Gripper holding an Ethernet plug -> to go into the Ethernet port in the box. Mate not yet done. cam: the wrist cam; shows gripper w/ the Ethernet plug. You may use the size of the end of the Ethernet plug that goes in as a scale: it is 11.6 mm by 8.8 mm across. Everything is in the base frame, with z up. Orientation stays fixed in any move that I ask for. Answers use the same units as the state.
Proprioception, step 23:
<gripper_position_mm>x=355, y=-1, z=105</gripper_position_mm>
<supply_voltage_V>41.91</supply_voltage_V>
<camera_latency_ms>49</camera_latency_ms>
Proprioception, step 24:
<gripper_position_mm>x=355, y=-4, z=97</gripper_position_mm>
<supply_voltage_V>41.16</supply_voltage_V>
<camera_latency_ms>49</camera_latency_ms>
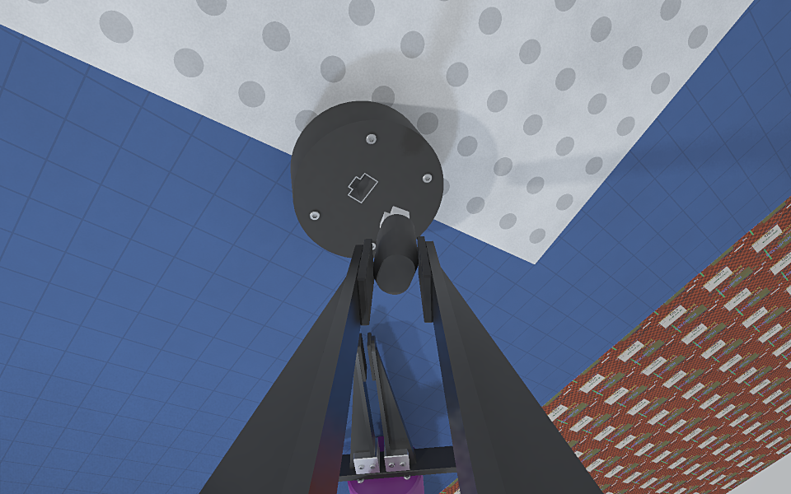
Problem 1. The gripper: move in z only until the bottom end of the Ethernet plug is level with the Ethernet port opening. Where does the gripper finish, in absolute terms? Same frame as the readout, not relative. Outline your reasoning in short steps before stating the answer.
Now at x=355, y=-4, z=97
Move by x=0, y=0, z=-29
x: 355 + 0 = 355
y: -4 + 0 = -4
z: 97 - 29 = 68
Final answer: x=355, y=-4, z=68
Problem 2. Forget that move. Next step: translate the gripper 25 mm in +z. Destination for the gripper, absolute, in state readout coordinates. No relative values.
x=355, y=-4, z=122
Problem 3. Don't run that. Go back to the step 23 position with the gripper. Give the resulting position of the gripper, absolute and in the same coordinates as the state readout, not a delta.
x=355, y=-1, z=105
